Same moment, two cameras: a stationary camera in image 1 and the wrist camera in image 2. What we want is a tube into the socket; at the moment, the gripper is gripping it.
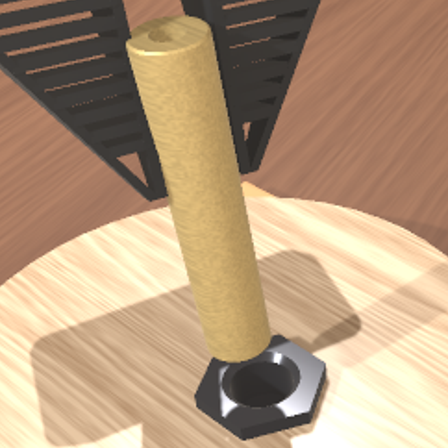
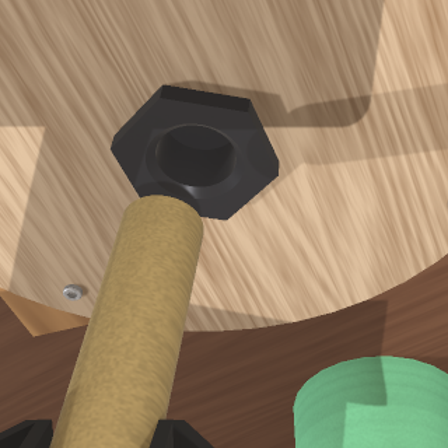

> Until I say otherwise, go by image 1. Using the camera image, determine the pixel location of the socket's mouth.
(261, 379)

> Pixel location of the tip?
(239, 338)

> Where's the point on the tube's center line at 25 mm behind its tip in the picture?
(218, 251)

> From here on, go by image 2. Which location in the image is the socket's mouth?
(195, 162)

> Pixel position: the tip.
(163, 225)

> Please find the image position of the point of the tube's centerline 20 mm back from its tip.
(140, 314)

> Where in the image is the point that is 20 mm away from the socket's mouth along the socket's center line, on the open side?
(182, 238)

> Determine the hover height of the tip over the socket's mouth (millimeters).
15.9

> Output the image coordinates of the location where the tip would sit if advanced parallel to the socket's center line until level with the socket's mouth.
(174, 167)

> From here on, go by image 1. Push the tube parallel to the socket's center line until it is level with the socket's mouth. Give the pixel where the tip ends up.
(247, 388)

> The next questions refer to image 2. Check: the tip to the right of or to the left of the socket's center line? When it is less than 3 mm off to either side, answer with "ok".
Left

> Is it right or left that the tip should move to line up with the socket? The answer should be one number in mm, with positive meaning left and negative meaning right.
-3.7

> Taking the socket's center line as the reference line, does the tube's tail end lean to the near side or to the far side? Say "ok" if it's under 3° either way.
ok

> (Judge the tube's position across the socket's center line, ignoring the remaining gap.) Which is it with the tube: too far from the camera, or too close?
Too far from the camera, 2.0 mm.

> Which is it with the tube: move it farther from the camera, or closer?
Move it closer to the camera, 2.0 mm.

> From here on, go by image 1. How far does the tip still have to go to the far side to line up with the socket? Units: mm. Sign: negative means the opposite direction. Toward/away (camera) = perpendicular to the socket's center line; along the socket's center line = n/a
2.3

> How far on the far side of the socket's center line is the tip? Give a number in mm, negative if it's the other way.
-2.3
